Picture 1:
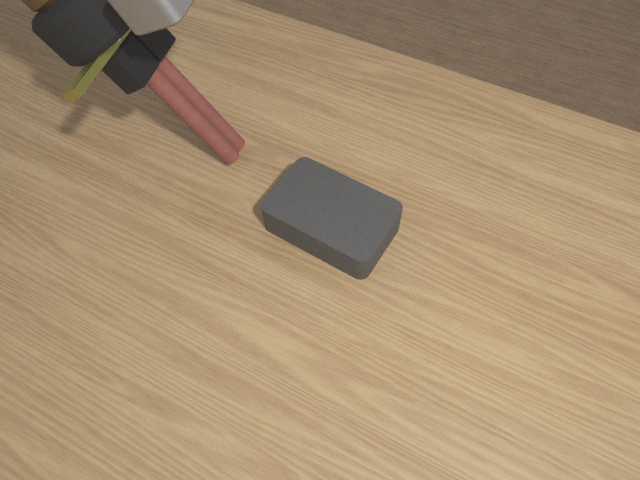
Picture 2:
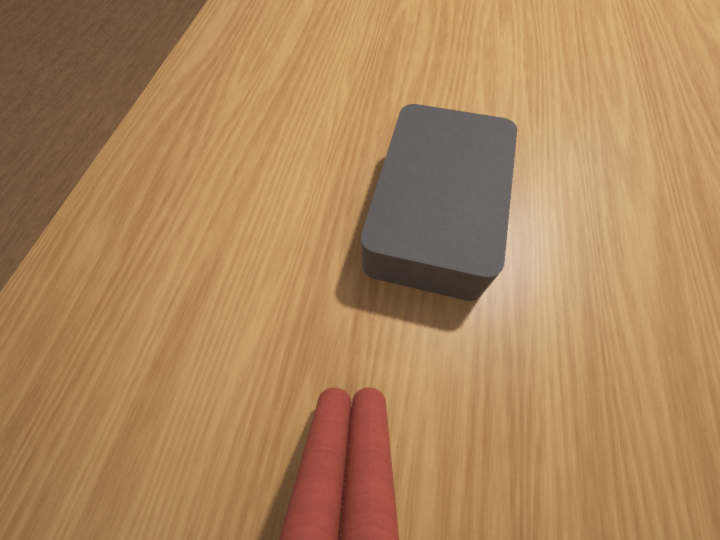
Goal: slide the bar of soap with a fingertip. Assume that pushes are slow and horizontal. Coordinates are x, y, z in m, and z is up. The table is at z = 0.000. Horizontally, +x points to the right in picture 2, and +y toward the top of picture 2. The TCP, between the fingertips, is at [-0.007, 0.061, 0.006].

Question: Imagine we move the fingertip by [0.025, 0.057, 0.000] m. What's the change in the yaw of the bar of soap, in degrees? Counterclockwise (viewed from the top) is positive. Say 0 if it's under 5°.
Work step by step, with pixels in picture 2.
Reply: The push goes from [352, 402] to [414, 251].
In picture 2, it goes mostly up.
The center of mass is at [439, 196]. Projected to the push's height, it's at [437, 204].
The push's line passes through the center of mass.
Pushing up, through the center of mass, slides it with almost no turn.
Answer: 0

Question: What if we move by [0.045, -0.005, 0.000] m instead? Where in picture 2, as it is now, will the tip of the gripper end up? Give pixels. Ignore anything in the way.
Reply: [490, 420]
